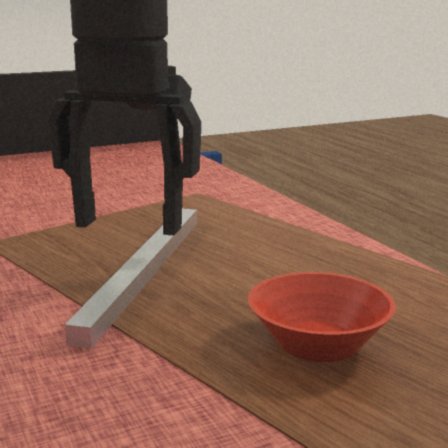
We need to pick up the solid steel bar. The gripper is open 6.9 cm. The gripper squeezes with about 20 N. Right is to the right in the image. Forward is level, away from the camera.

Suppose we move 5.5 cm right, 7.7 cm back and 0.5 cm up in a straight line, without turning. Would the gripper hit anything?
No.
